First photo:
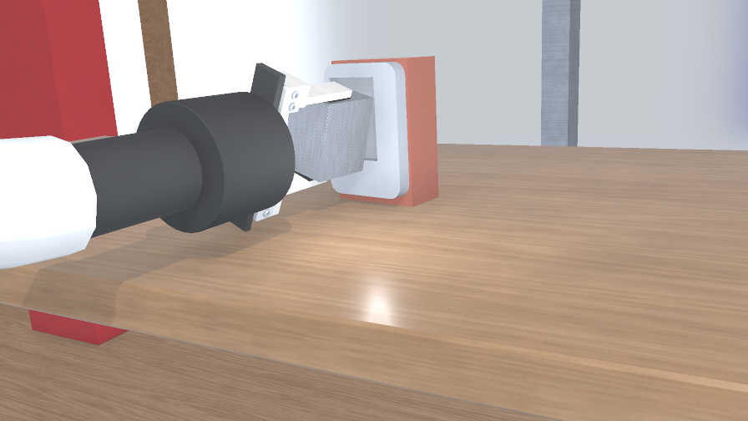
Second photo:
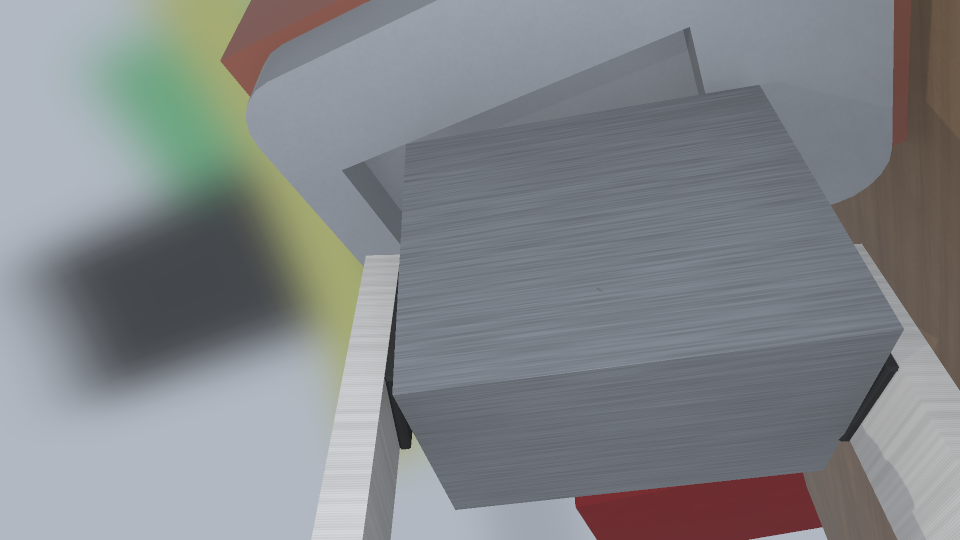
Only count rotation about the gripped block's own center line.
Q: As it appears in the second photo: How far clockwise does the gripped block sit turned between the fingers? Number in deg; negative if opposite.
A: -8
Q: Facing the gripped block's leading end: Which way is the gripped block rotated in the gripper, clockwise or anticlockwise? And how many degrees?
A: 8° clockwise
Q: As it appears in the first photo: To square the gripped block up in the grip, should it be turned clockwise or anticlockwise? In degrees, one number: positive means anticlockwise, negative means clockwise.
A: -8
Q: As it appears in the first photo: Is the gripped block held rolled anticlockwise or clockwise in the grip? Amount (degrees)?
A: 8° anticlockwise
